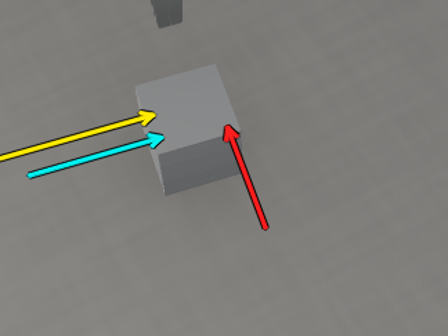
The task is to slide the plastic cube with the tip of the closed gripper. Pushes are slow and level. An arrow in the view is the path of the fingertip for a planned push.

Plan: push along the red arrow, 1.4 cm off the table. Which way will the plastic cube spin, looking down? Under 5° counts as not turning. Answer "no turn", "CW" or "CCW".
CCW

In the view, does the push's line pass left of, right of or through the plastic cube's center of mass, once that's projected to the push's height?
Right of it

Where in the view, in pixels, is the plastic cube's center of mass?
[190, 130]
